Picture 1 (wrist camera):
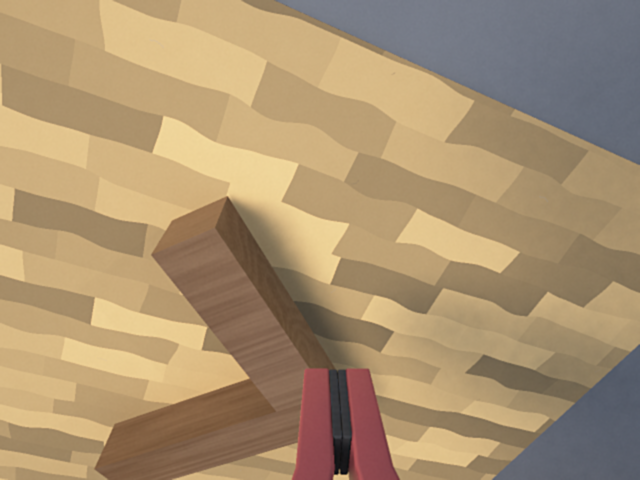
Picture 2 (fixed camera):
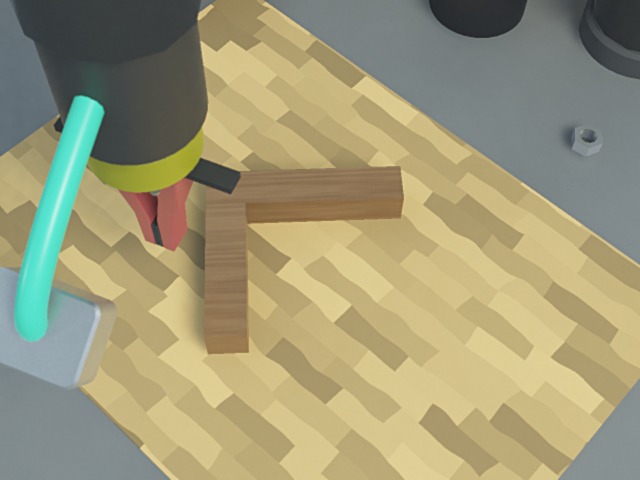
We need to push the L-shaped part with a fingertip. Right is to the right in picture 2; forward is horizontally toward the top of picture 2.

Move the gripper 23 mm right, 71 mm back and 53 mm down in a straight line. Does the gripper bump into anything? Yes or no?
Yes
